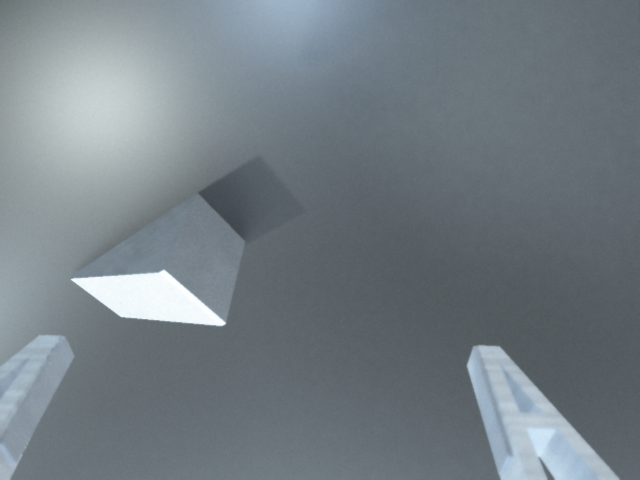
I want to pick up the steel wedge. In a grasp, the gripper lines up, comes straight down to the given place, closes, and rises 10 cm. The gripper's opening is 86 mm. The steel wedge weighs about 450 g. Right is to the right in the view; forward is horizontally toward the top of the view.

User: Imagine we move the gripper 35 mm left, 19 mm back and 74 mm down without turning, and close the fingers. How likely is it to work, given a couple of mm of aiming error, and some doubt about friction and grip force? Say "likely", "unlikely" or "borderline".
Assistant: unlikely

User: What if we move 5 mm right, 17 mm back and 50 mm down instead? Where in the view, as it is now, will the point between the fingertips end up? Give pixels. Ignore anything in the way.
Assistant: (303, 263)
